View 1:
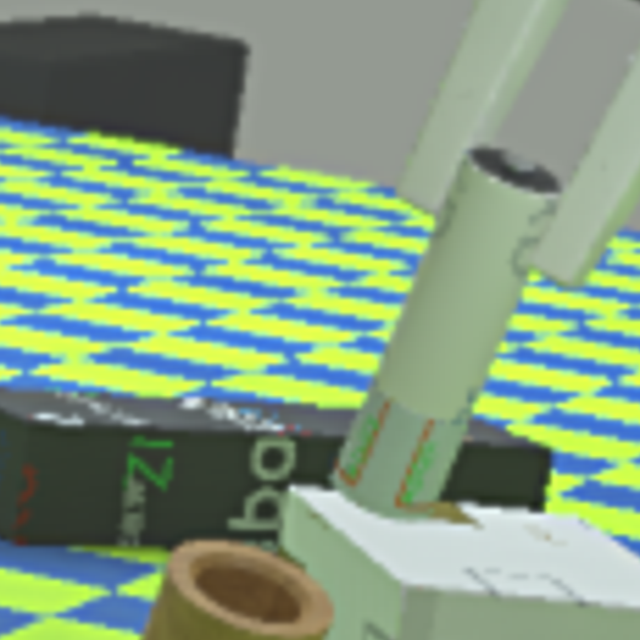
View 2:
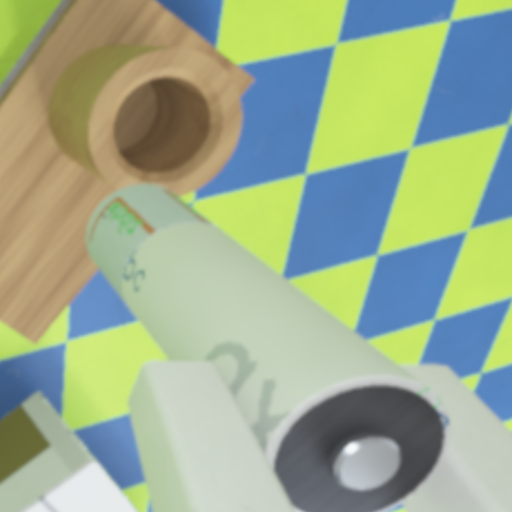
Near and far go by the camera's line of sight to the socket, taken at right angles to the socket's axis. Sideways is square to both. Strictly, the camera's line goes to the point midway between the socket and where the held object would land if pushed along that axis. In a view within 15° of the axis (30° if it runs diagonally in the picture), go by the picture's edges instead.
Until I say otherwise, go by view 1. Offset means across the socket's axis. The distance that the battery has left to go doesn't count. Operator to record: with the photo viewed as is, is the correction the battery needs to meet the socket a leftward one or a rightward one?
Leftward
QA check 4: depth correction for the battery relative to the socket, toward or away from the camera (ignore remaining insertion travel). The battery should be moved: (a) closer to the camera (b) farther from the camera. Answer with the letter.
a
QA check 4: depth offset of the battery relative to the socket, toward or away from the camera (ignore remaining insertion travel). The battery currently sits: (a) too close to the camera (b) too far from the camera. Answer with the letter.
b
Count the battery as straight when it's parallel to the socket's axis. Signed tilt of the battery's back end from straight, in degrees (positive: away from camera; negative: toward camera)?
+5°
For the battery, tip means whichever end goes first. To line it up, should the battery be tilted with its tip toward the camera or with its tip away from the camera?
Tilt it 5° with its tip away from the camera.
